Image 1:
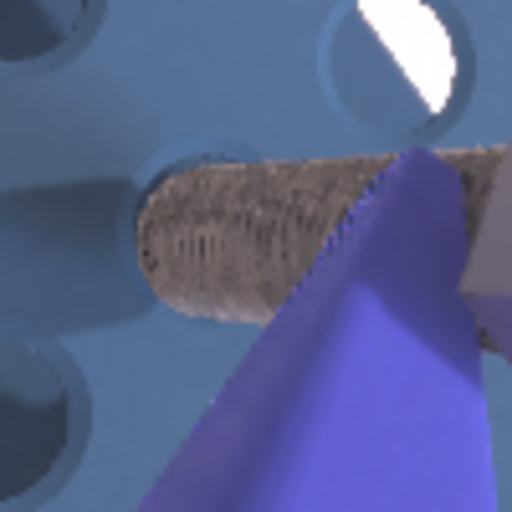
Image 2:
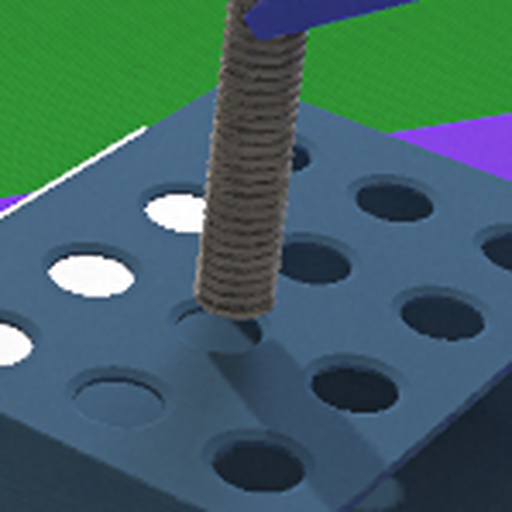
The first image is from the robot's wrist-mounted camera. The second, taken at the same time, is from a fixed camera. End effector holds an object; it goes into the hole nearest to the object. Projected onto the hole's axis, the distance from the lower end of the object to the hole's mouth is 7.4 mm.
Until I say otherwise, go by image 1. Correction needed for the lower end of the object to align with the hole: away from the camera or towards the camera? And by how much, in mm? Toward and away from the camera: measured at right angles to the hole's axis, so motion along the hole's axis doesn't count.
3.3 mm away

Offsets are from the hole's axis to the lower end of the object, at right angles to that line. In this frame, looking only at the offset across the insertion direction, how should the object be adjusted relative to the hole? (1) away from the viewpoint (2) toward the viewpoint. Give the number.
1

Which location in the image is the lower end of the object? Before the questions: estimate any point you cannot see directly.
(205,240)

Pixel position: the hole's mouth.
(209,230)

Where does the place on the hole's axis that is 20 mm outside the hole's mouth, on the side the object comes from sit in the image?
(282,231)

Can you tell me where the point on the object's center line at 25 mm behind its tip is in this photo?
(302,243)

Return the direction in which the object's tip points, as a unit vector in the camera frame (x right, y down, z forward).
[-0.51, 0.05, 0.86]

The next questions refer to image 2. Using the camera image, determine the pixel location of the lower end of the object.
(234,300)

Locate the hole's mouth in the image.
(220,324)

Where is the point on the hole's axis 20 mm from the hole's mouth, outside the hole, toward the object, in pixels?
(230,234)

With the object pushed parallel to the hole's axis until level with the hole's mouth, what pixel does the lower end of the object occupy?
(230,333)

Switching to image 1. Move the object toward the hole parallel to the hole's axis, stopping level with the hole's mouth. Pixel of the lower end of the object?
(180,239)

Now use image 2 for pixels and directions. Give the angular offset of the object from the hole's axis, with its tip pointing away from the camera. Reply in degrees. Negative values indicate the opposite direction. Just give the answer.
0
